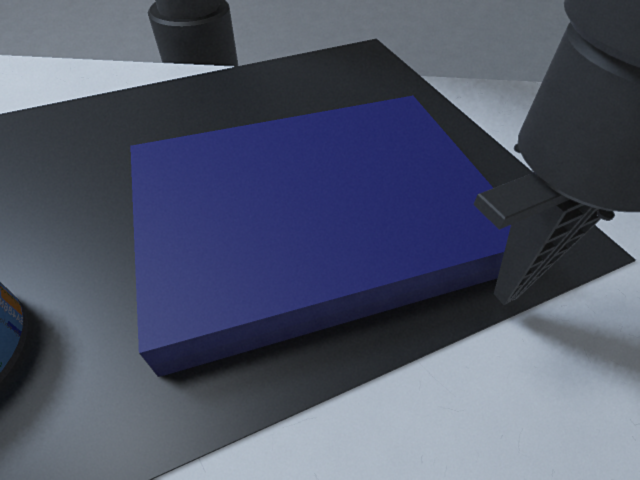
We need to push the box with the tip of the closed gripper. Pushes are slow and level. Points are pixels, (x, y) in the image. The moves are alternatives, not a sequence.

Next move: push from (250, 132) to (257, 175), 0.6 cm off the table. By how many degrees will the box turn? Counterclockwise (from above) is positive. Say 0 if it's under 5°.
10

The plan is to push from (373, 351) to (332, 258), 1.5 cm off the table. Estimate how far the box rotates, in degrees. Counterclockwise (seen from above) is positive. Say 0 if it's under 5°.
0

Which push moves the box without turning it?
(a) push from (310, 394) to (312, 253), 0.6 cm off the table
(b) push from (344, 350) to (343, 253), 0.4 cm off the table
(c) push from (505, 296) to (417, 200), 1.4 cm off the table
(a)

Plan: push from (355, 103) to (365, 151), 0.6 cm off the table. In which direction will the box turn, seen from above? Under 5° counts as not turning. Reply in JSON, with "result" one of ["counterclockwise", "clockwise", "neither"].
{"result": "clockwise"}

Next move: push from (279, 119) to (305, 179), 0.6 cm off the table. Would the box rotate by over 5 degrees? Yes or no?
No

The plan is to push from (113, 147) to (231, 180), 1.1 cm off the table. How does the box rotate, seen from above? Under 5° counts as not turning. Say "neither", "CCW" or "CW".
CCW

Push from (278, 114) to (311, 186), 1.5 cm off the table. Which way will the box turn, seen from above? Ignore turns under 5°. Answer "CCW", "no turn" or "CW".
no turn

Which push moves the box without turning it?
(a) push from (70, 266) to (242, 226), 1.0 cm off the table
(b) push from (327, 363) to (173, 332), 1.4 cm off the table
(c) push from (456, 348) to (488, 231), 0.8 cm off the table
(a)
